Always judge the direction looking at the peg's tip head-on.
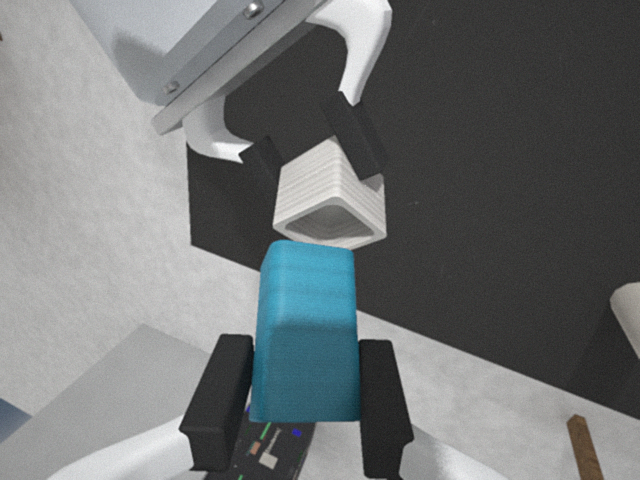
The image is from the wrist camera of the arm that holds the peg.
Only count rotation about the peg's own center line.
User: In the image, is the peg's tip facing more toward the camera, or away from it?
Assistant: away
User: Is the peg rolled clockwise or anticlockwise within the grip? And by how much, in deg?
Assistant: anticlockwise, 18 deg
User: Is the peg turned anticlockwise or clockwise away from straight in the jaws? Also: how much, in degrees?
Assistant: anticlockwise, 18 deg
